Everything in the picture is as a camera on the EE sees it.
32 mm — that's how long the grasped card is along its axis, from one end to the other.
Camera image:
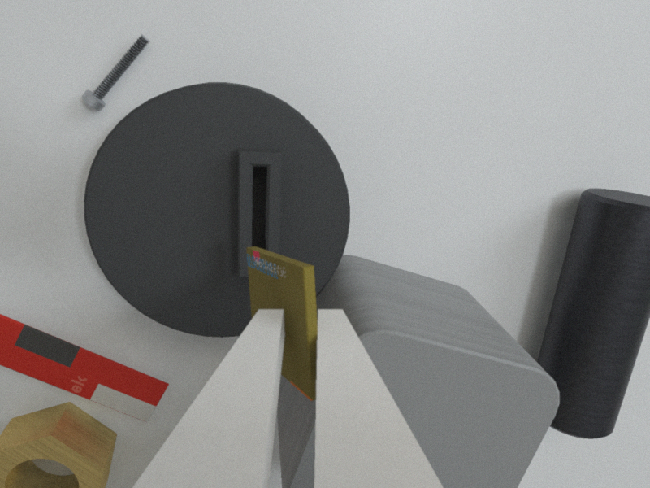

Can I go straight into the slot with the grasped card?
Not yet. Tilt the grasped card's back end 19° left and 11° away from the camera, pivoting on its leading end. Twist it 3° clockwise, as seen from its back end. Shift the grasped card 1 mm right and 15 mm towards the camera. Then slide it straight in.

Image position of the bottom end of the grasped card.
(254, 299)

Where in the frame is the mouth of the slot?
(259, 217)

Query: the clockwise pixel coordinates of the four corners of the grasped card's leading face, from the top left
(246, 247), (254, 246), (262, 348), (254, 350)

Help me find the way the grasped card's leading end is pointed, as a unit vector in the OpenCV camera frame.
[-0.44, -0.10, 0.89]

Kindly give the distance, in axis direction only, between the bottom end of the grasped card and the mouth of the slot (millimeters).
17 mm

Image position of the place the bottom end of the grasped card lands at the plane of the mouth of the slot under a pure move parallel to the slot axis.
(254, 272)

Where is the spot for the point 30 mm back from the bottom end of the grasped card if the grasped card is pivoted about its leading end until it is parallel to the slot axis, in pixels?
(254, 368)
